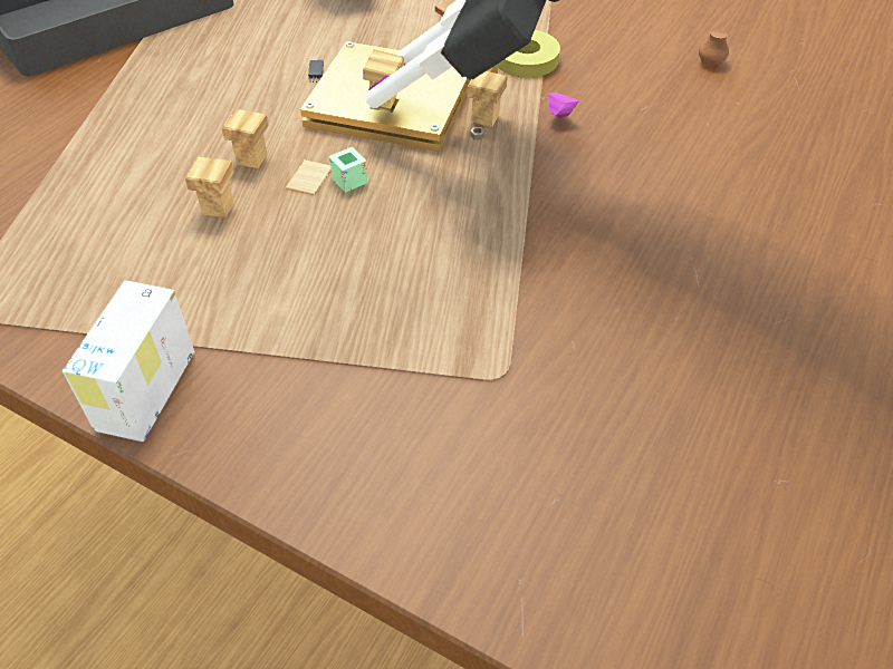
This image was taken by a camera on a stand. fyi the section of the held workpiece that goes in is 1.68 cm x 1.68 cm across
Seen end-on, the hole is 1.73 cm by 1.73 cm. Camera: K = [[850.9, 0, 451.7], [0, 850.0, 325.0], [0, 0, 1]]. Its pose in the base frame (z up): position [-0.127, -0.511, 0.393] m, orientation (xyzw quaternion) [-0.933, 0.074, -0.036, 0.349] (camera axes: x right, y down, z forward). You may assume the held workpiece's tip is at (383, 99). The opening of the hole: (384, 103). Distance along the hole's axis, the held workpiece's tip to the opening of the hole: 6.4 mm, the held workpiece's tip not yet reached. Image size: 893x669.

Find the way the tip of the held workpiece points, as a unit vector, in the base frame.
[-0.04, 0.13, -0.99]
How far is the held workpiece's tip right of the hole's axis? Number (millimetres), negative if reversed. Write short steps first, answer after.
Tip at (383, 99), hole at (384, 103)
Gap along the axis ≈ 6.4 mm
Pushed straight in, it lands at (383, 107)
Its miss has a component of 0.8 px left
Scale that way ≈ 1.32 px/mm
Offset = 0.8 / 1.32 = 0.6 mm
So: -0.6
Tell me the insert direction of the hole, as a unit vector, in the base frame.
[0.00, 0.00, -1.00]
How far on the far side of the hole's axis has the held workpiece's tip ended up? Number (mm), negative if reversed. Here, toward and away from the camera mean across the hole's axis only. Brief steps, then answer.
Tip at (383, 99), hole at (384, 103)
Gap along the axis ≈ 6.4 mm
Pushed straight in, it lands at (383, 107)
Its miss has a component of 3.3 px towards the camera
Scale that way ≈ 0.77 px/mm
Offset = 3.3 / 0.77 = 4.3 mm
So: -4.3
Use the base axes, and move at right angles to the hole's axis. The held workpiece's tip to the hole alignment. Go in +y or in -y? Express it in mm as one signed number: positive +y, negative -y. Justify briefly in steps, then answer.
Move right ≈ 0.6 mm, along [1.00, -0.08, 0.00]
Move away from the camera ≈ 4.4 mm, along [0.08, 1.00, 0.00]
y: 0.6 × -0.08 + 4.4 × 1.0 = 4.4 mm
So: 4.4
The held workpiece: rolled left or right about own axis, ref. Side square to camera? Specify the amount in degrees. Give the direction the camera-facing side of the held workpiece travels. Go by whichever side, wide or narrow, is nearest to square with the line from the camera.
18° left
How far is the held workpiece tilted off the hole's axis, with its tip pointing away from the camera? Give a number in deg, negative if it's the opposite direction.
7
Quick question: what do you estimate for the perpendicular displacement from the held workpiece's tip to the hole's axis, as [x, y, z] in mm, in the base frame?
[0.9, 4.3, 0.0]
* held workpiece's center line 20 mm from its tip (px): (383, 78)
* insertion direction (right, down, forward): [-0.02, 0.66, 0.75]
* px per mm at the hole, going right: 1.3
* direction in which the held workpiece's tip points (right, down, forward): [-0.08, 0.56, 0.82]
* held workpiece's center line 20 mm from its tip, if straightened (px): (382, 76)
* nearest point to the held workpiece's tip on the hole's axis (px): (383, 96)
